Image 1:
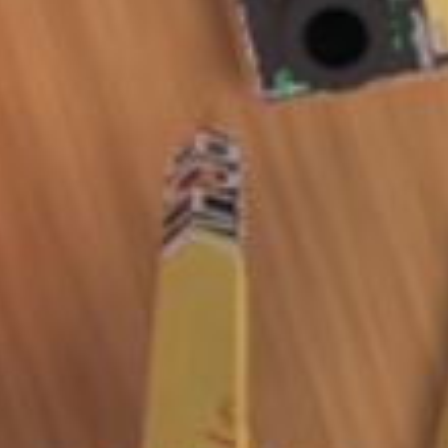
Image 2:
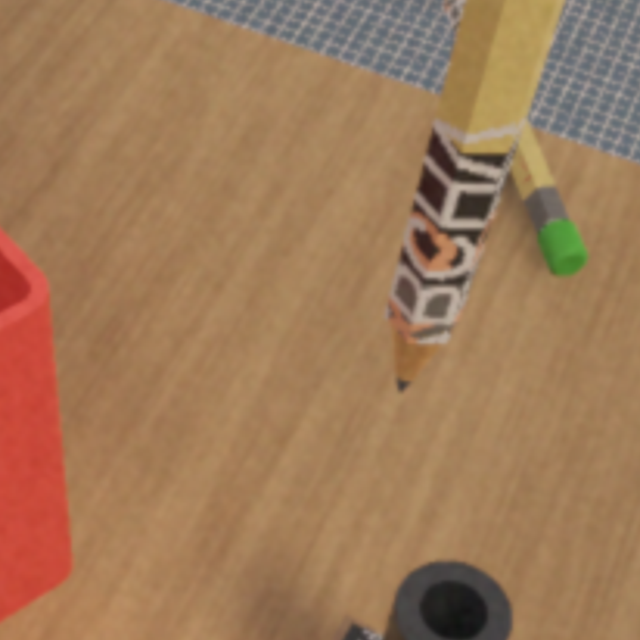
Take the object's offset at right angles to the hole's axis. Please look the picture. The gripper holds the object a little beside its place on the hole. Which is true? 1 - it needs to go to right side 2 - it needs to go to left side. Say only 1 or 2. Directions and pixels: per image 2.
1
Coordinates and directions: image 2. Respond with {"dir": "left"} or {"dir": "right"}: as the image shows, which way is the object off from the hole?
{"dir": "left"}
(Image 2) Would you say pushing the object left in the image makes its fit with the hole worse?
Yes
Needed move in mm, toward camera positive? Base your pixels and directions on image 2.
8 mm
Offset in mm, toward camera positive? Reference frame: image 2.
-8 mm
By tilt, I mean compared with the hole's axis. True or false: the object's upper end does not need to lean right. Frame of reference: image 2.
true
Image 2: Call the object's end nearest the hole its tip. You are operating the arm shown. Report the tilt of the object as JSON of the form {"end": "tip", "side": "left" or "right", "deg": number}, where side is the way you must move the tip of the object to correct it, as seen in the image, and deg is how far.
{"end": "tip", "side": "right", "deg": 2}
